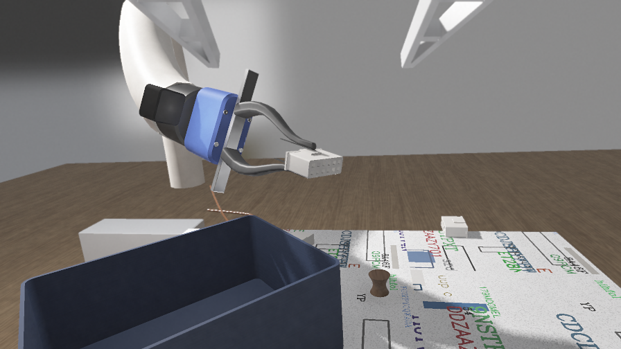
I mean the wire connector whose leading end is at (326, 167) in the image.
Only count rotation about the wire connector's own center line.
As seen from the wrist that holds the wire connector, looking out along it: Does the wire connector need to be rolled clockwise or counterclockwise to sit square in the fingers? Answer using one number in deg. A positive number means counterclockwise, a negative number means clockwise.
15.1
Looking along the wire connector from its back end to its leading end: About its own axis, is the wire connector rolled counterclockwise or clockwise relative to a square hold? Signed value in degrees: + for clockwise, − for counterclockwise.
15.1
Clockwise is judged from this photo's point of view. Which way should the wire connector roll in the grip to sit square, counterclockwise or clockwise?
clockwise
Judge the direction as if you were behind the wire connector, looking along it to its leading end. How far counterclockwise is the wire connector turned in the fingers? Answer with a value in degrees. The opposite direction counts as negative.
-15.1
